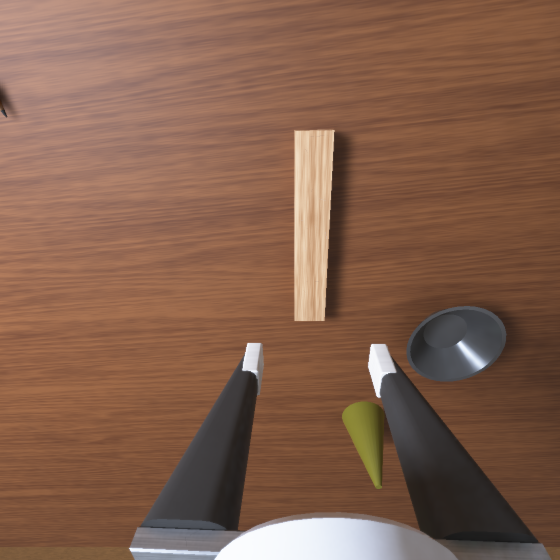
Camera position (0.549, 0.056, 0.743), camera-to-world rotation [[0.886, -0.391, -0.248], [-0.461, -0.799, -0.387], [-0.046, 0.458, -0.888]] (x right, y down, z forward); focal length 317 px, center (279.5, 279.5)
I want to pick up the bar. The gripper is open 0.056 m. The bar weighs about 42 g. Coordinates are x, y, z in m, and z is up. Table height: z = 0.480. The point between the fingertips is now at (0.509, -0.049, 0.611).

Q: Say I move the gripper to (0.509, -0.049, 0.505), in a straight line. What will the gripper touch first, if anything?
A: Nothing

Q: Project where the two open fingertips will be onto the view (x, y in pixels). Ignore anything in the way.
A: (275, 269) and (343, 269)

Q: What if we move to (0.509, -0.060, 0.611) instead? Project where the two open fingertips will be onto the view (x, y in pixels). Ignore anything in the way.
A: (272, 367) and (376, 369)

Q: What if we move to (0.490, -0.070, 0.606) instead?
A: (253, 383) and (349, 385)

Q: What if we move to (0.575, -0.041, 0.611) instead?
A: (376, 296) and (498, 296)

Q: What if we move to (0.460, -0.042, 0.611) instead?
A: (181, 374) and (280, 376)

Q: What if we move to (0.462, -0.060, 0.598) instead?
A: (206, 378) and (297, 379)

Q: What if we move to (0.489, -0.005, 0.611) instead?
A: (185, 304) and (299, 304)

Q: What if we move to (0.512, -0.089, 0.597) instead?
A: (300, 382) and (392, 384)
